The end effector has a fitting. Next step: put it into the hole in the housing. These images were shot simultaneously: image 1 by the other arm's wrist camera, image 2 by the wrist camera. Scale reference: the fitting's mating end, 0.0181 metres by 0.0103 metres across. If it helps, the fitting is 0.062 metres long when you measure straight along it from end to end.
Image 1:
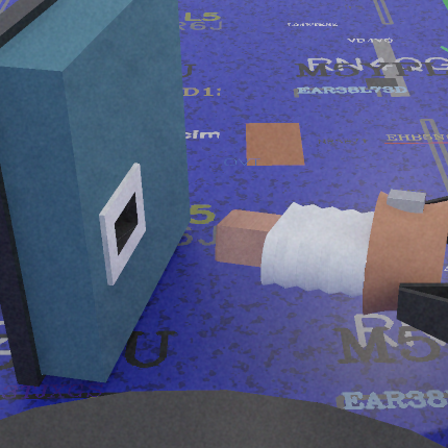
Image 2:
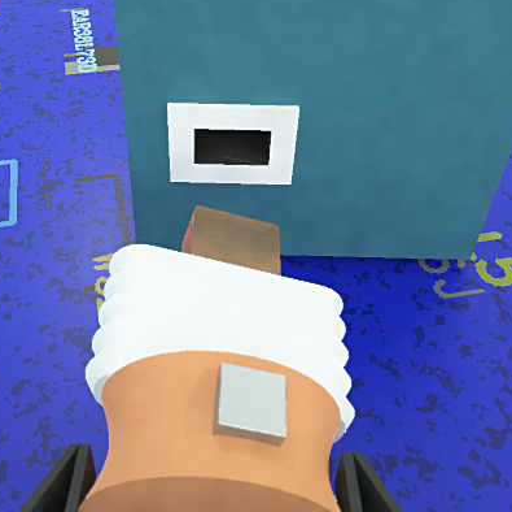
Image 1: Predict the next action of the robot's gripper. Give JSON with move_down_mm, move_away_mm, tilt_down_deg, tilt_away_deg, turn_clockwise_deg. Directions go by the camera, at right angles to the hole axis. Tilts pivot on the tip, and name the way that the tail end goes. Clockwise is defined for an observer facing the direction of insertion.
{"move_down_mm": -0.2, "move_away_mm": 0.0, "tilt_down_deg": -1, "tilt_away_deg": 1, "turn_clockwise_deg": -15}
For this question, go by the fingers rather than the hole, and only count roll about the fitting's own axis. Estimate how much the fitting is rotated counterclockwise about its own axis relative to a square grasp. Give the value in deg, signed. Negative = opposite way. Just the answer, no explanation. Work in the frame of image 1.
-15
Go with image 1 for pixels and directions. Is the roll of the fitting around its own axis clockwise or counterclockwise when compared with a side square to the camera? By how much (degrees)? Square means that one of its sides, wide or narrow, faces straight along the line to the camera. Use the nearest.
17° counterclockwise
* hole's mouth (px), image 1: (126, 223)
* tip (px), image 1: (223, 234)
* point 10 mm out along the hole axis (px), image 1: (160, 227)
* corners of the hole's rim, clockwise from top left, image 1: (135, 191), (138, 223), (118, 256), (114, 223)
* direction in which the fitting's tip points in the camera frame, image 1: [-0.98, -0.14, 0.16]
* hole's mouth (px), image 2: (231, 147)
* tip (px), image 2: (230, 231)
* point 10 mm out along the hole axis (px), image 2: (231, 174)
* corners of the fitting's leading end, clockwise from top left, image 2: (197, 205), (276, 224), (261, 255), (185, 237)
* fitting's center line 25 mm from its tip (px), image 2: (225, 326)
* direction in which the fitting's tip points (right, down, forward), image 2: [0.05, -0.67, 0.74]
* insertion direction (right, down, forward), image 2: [0.02, -0.67, 0.74]
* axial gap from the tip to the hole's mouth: 29 mm
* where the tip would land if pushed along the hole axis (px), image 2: (231, 148)
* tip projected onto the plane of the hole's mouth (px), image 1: (126, 223)
